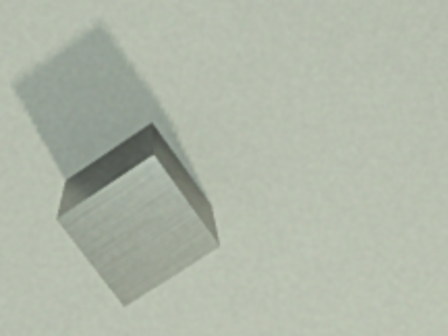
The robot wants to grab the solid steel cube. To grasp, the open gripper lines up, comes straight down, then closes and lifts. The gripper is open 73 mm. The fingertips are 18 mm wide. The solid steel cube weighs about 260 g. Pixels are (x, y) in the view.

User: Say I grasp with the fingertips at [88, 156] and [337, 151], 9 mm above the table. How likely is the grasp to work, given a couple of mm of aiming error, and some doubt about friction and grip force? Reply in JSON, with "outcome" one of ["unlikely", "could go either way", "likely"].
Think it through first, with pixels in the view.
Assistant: Way in: a finger hits the solid steel cube at [80, 216].
Answer: {"outcome": "unlikely"}
